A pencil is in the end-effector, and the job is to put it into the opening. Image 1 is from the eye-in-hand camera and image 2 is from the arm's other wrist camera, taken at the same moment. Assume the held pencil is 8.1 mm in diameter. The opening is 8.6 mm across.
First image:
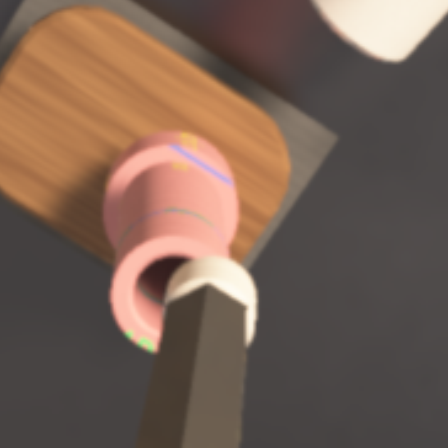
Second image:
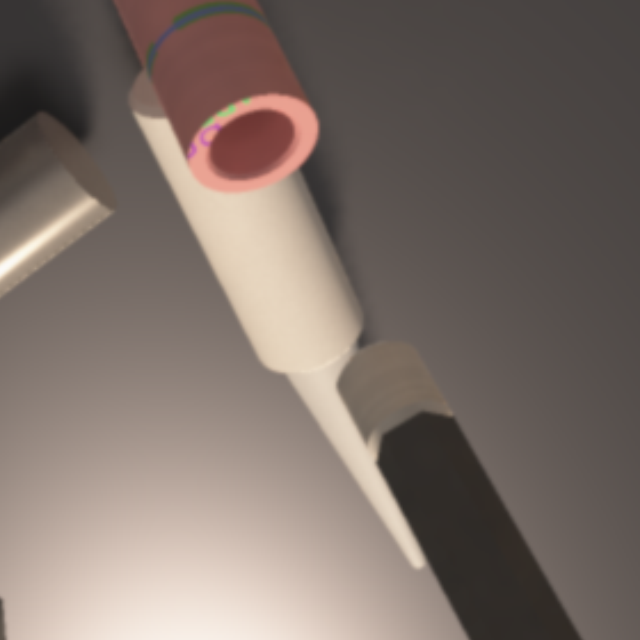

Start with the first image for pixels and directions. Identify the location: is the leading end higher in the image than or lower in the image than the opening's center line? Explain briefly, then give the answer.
Leading end at (211, 296), opening at (173, 295)
Gap along the axis ≈ 23.1 mm
Pushed straight in, it lands at (205, 236)
Its miss has a component of 60.0 px toward the top of the picture
Scale that way ≈ 9.34 px/mm
Offset = 60.0 / 9.34 = 6.4 mm
Answer: higher
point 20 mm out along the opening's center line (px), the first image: (174, 352)
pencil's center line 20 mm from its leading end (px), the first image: (201, 365)
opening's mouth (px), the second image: (253, 145)
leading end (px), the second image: (373, 364)
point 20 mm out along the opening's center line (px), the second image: (330, 305)
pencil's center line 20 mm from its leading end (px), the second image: (467, 535)
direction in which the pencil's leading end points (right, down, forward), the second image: [-0.43, -0.72, 0.54]
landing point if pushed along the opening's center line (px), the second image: (285, 182)

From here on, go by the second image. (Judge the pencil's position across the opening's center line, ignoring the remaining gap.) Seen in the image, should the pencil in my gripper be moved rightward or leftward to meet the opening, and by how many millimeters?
Leftward, 1.2 mm

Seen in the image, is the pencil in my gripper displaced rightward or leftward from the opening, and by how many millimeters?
Rightward, 1.2 mm
